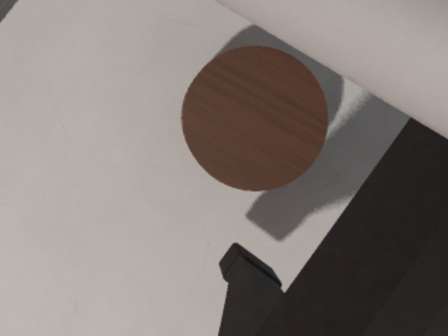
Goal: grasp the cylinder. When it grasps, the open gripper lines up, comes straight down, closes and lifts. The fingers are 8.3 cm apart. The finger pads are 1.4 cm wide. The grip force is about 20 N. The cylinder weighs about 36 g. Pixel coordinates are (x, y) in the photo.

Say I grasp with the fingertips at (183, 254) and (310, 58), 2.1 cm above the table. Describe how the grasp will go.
It's held firmly, and lifts cleanly.
